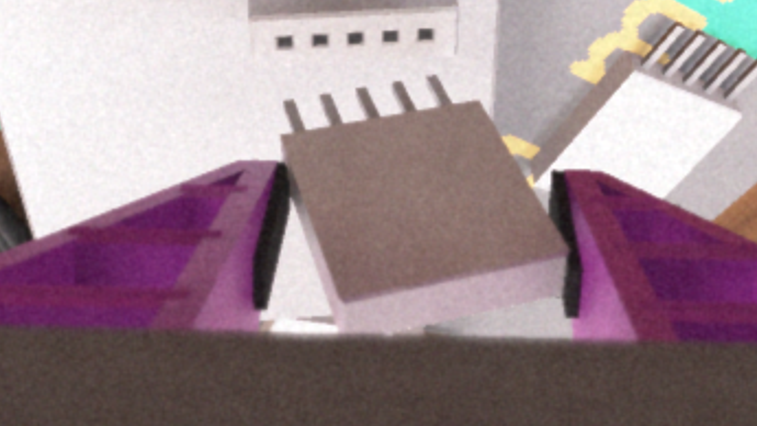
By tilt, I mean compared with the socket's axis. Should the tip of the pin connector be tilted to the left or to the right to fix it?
The tip should be tilted to the right.
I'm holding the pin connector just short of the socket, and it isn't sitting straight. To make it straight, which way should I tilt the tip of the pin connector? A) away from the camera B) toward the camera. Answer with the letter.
B
